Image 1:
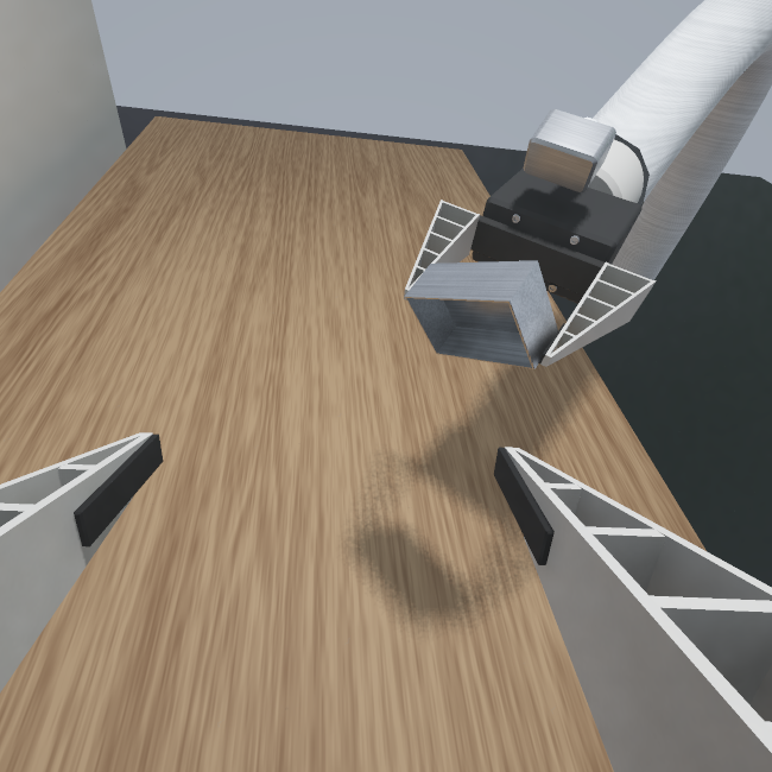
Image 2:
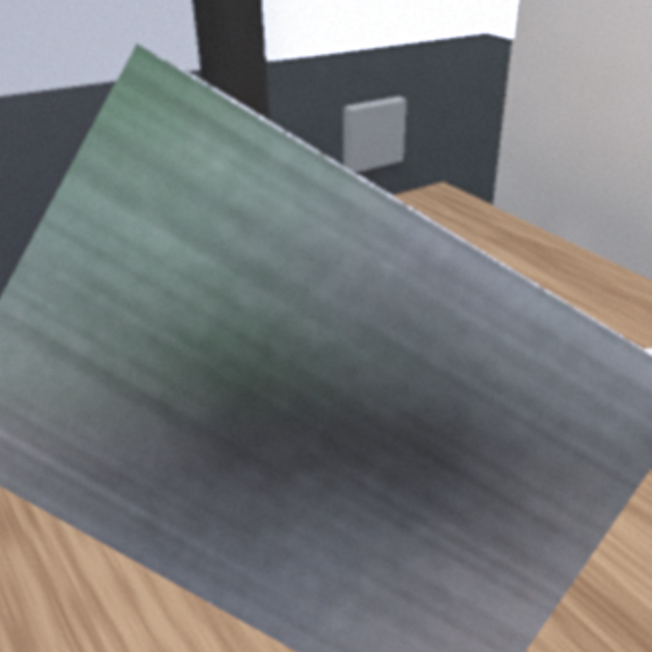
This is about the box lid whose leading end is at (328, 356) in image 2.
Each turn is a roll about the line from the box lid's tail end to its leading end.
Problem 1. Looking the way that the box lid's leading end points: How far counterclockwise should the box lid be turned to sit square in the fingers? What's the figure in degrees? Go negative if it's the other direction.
+28.9
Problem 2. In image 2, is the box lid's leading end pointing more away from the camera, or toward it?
away
